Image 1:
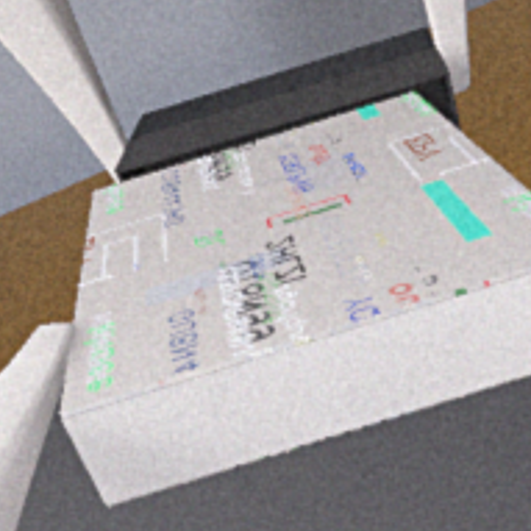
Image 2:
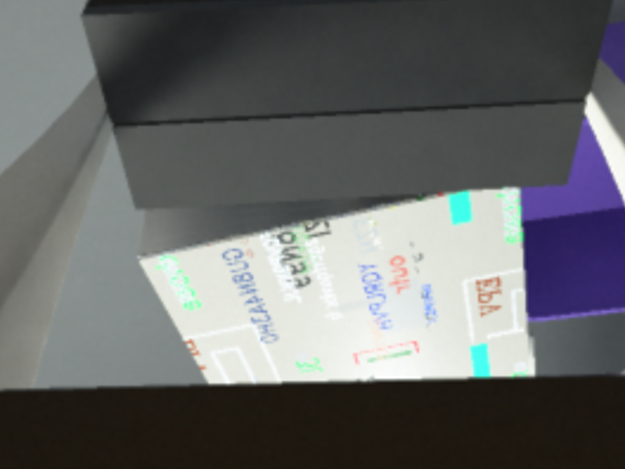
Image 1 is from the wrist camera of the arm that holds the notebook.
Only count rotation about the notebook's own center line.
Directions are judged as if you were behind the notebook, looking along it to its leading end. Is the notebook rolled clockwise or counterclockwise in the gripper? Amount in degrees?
13° counterclockwise
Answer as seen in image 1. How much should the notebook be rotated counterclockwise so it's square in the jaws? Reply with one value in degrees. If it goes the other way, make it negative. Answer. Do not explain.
-13
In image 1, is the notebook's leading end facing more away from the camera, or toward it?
away
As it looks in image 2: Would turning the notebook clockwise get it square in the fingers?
no
